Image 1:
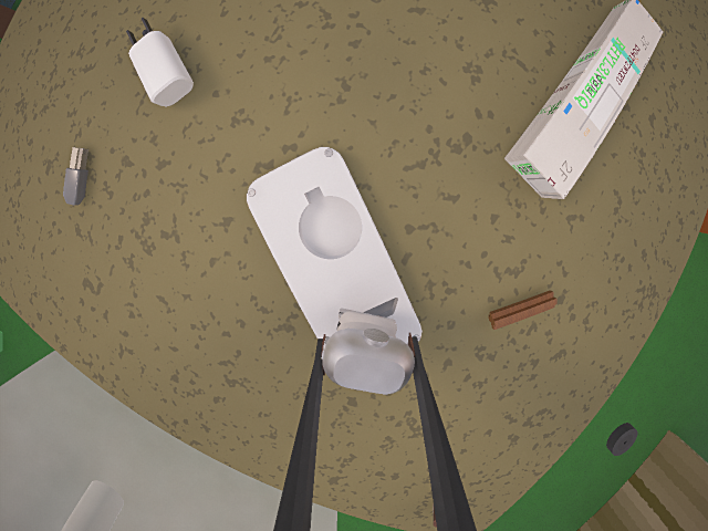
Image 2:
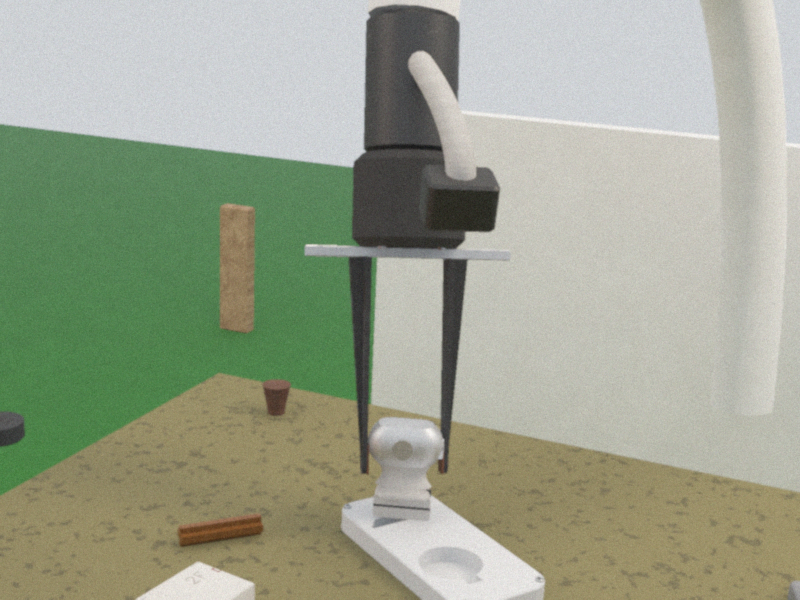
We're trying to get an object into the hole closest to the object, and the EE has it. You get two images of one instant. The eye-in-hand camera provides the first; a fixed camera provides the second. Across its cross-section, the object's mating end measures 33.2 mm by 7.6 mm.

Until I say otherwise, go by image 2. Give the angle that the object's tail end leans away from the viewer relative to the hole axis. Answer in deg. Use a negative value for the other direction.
5
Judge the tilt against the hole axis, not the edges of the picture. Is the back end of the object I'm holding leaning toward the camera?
No.
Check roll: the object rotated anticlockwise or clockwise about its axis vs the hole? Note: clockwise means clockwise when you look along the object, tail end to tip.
clockwise
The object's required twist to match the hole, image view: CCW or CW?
CCW
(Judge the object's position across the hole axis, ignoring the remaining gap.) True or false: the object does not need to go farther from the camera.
True
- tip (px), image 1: (366, 319)
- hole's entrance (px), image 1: (373, 315)
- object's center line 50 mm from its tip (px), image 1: (368, 367)
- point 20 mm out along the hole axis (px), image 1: (375, 328)
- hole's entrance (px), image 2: (394, 518)
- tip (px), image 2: (401, 516)
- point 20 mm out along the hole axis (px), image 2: (396, 487)
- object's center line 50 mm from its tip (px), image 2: (405, 433)
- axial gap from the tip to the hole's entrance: 0.5 mm
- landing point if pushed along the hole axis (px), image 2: (401, 517)
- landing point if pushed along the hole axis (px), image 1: (366, 318)
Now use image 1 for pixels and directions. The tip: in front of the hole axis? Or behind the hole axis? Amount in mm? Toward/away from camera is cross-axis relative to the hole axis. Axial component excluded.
behind, 1.4 mm
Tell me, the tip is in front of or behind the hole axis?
behind
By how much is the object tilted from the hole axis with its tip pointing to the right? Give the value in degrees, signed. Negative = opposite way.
1
